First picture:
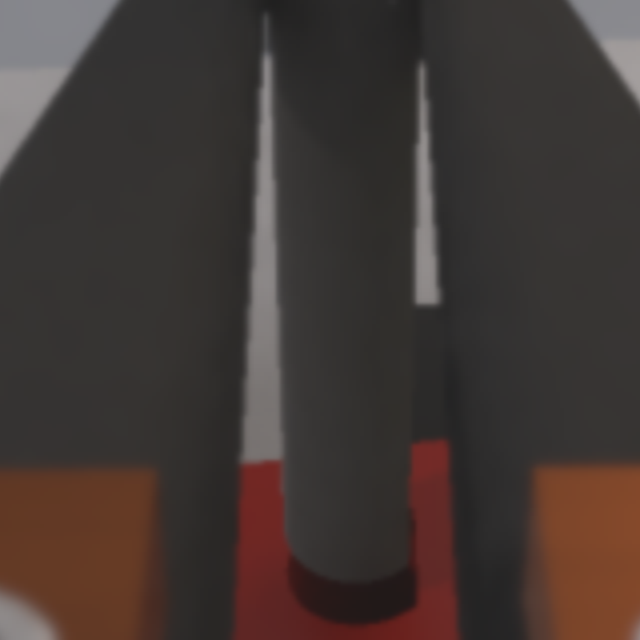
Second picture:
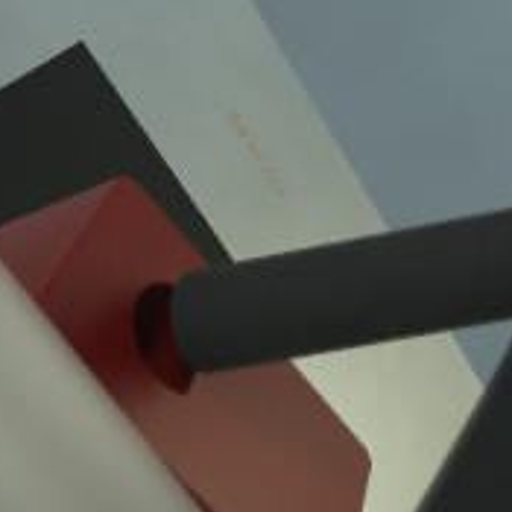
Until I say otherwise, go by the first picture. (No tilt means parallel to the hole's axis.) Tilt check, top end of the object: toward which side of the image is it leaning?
Right

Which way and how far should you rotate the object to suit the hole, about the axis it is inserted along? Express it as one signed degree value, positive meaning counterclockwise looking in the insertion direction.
-11°

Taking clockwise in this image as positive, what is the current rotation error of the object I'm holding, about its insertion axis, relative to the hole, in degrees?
-11°

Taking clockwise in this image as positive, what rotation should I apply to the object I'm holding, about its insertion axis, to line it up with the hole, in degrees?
+11°

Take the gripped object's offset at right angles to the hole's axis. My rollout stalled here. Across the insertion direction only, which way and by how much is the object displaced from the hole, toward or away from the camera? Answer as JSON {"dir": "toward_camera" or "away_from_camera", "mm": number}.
{"dir": "away_from_camera", "mm": 0.7}

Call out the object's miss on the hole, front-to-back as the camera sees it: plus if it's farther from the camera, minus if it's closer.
+0.7 mm

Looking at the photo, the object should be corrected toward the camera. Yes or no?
Yes

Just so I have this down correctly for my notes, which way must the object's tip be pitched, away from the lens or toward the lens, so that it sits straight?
Toward

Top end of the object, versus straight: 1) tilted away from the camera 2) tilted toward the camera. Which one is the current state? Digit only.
2
